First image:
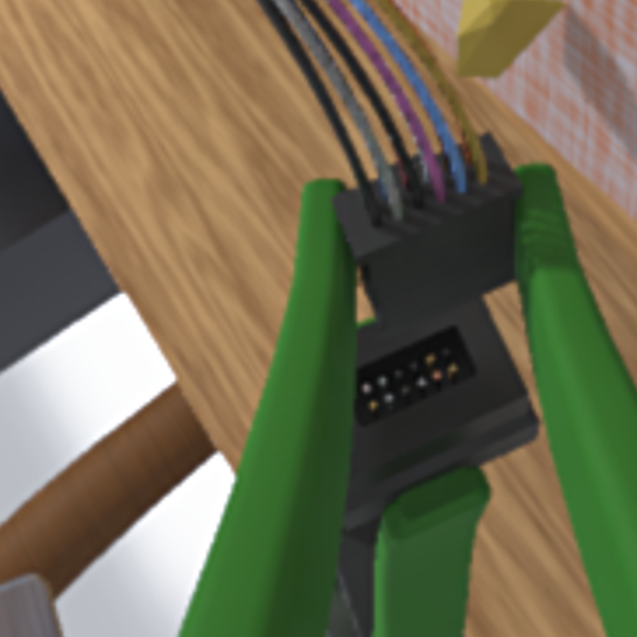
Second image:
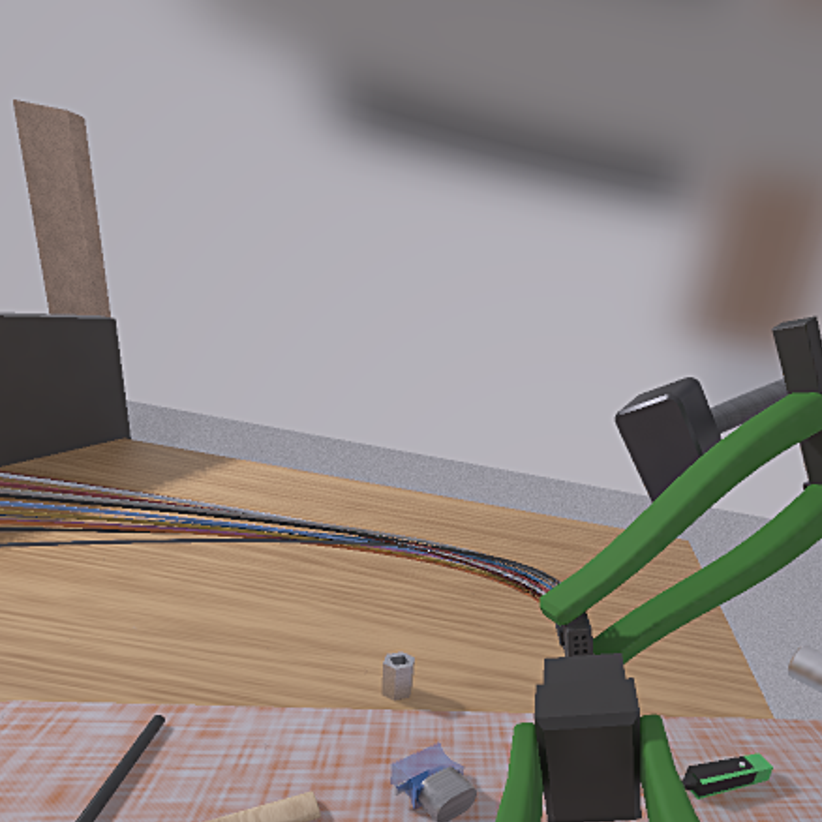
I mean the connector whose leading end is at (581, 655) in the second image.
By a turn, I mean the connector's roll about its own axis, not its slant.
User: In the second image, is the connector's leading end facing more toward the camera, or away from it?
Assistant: toward
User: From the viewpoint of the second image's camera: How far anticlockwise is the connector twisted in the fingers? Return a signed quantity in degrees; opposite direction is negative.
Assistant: -20
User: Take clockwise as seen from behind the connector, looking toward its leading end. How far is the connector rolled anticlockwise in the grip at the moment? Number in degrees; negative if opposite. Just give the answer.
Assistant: +20
